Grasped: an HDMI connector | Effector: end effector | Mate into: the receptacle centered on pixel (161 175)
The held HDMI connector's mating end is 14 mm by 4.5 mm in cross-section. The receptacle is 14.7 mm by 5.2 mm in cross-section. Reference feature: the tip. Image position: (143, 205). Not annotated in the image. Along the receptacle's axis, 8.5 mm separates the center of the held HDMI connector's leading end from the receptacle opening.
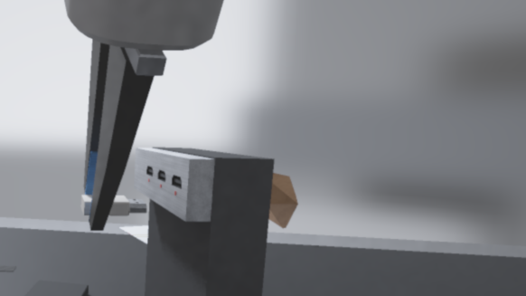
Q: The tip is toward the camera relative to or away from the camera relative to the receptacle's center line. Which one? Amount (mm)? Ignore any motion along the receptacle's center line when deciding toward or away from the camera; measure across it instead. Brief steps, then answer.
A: Tip at (143, 205), receptacle at (161, 175)
Gap along the axis ≈ 8.5 mm
Pushed straight in, it lands at (160, 205)
Its miss has a component of 1.2 px away from the camera
Scale that way ≈ 0.54 px/mm
Offset = 1.2 / 0.54 = 2.2 mm
Answer: 2.2 mm away
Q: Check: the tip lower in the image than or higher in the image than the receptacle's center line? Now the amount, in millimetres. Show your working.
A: Tip at (143, 205), receptacle at (161, 175)
Gap along the axis ≈ 8.5 mm
Pushed straight in, it lands at (160, 205)
Its miss has a component of 30.2 px down in the image
Scale that way ≈ 1.95 px/mm
Offset = 30.2 / 1.95 = 15.5 mm
Answer: 15.5 mm lower
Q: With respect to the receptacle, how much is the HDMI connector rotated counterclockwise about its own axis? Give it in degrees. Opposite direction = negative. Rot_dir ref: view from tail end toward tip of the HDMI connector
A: -4
